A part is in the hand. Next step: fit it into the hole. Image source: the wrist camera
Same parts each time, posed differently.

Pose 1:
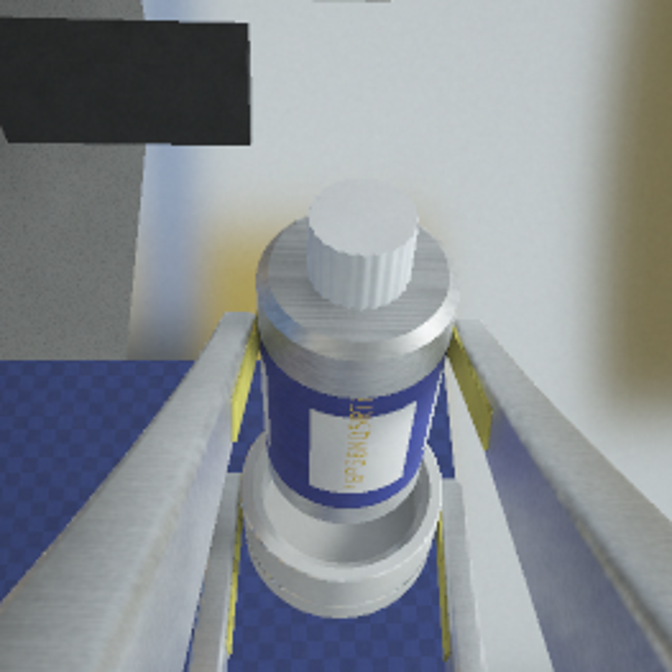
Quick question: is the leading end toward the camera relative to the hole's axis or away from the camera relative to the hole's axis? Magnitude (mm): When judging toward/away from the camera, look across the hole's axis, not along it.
0 mm
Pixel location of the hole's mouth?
(341, 482)

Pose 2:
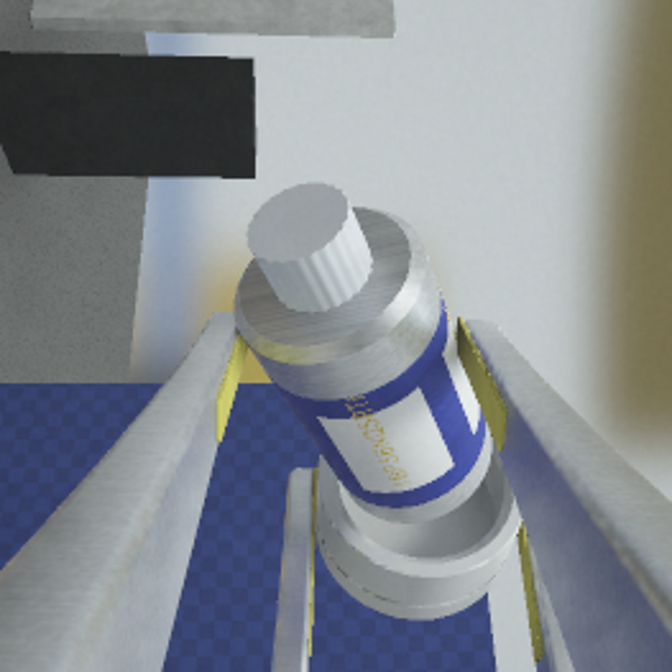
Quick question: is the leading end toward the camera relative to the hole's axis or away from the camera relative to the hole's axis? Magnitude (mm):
0 mm
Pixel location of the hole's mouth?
(421, 476)

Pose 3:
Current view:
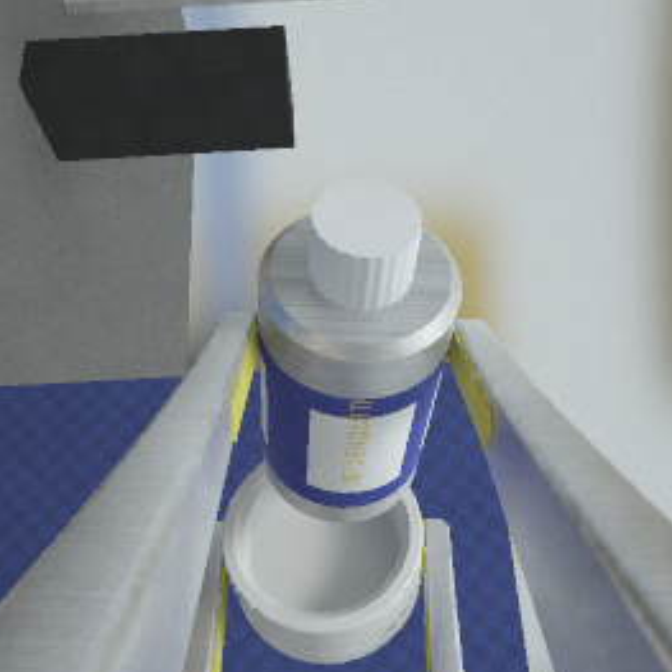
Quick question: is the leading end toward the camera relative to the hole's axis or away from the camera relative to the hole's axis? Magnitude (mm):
8 mm away
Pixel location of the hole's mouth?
(321, 529)

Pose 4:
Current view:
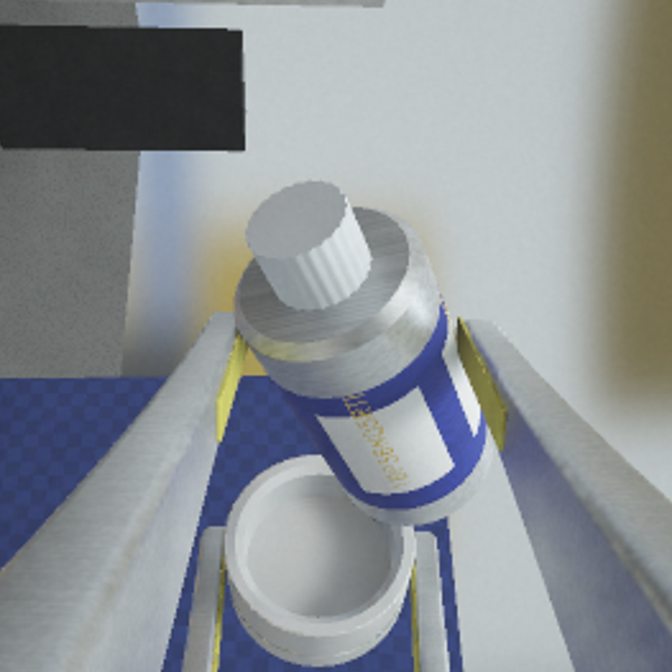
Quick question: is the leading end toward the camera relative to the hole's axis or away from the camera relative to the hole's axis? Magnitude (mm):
7 mm away
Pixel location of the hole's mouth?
(319, 538)

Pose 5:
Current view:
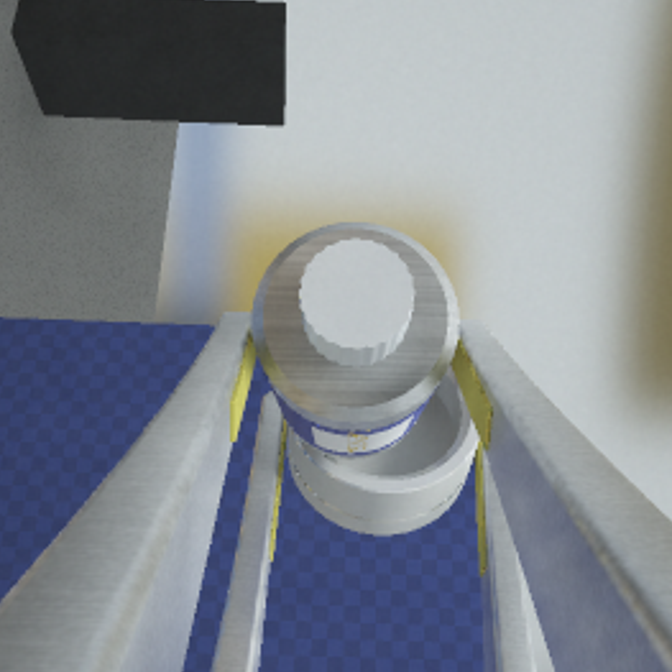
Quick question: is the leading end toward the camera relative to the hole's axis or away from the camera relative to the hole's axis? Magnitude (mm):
1 mm toward
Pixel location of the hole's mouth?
(385, 402)
